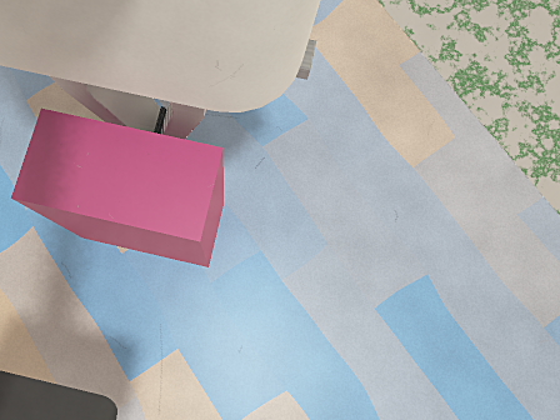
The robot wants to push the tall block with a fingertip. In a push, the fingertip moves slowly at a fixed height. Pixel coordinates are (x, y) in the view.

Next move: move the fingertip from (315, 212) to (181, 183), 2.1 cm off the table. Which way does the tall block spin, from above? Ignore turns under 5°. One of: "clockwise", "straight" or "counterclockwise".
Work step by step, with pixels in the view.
In the view, it goes mostly left.
The center of mass is at (139, 201). Projected to the push's height, it's at (146, 210).
The push's line passes above the center of mass.
Pushing left, above the center of mass, turns it counterclockwise.
Answer: counterclockwise
